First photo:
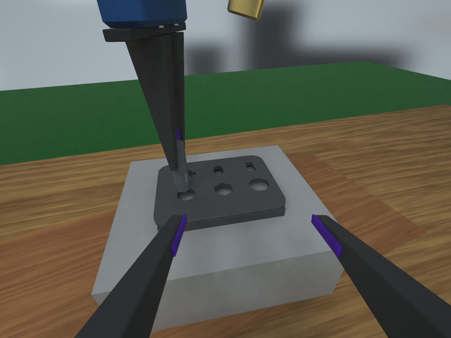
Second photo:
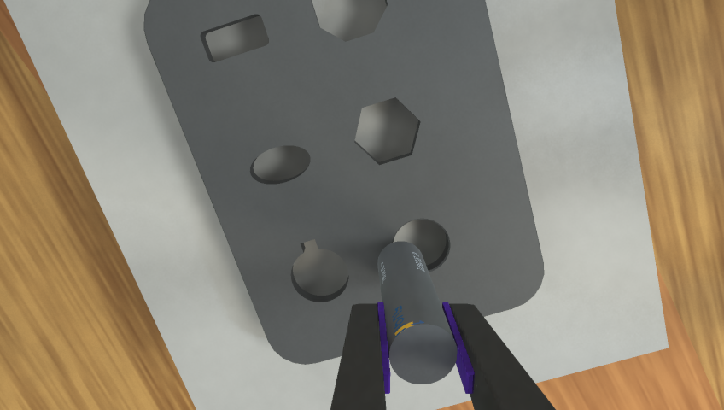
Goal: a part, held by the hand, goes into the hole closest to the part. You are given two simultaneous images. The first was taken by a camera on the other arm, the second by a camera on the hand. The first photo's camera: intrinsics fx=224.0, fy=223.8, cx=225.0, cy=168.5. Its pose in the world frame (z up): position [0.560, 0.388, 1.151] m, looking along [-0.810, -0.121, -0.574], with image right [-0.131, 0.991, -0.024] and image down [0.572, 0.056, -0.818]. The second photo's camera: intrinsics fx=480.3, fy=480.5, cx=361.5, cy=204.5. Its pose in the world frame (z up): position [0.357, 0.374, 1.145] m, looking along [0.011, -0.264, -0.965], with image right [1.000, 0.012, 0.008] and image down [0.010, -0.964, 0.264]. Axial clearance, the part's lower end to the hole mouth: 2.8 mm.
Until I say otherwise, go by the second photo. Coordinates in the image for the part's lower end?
(400, 262)
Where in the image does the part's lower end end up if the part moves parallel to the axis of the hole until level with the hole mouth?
(399, 259)
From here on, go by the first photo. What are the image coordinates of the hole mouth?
(186, 194)
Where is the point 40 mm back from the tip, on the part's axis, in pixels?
(178, 157)
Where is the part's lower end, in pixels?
(183, 187)
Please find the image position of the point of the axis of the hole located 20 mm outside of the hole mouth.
(183, 179)
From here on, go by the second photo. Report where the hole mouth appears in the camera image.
(420, 246)
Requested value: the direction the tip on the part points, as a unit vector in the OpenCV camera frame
[-0.02, -0.26, 0.96]
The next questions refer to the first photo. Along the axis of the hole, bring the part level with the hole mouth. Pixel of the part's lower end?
(183, 189)
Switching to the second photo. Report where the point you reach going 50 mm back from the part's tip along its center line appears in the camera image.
(419, 339)
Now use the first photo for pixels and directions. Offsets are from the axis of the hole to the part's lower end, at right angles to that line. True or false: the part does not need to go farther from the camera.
True
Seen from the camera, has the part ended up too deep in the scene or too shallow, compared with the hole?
Too deep
